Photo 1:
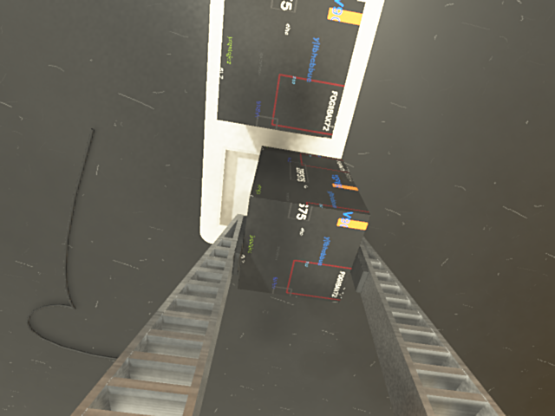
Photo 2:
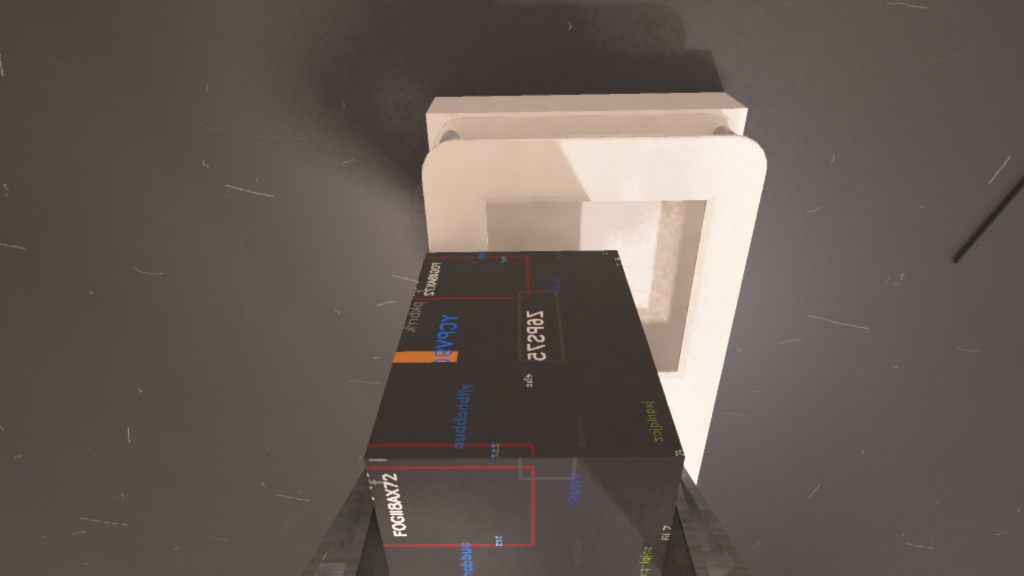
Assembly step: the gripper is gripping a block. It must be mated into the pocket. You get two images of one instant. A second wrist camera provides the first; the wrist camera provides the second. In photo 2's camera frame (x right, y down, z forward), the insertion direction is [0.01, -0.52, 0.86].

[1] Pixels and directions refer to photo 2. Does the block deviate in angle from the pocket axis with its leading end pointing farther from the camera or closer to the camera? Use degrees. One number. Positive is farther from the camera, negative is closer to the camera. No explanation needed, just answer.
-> 0.0

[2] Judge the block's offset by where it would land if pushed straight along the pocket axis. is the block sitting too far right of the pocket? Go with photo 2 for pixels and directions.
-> no

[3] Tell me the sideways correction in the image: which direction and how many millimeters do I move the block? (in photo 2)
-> Right, 20.3 mm

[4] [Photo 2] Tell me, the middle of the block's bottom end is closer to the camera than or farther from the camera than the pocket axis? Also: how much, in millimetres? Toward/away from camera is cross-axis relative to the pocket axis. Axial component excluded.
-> farther, 7.8 mm

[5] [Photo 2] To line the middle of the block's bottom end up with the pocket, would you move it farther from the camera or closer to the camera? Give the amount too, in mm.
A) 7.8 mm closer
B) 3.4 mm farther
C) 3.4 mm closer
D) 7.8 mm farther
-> A
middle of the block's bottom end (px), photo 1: (294, 188)
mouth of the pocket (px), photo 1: (263, 196)
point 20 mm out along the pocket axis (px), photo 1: (261, 211)
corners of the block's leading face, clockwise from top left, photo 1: (261, 145), (342, 158), (323, 226), (251, 216)
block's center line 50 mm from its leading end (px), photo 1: (297, 229)
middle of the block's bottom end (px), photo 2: (522, 329)
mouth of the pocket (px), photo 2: (590, 296)
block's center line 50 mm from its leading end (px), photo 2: (523, 464)
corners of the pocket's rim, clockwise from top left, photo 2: (485, 204), (707, 201), (678, 374), (493, 375)
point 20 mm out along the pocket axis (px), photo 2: (599, 338)
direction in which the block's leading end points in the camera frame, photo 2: [0.01, -0.52, 0.86]
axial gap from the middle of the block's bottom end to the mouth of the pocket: 1.4 mm
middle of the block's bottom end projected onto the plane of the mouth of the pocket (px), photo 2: (522, 326)
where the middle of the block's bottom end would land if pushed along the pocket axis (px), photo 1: (294, 188)

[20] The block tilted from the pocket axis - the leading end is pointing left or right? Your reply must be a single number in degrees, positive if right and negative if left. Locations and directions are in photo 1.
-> 0.0
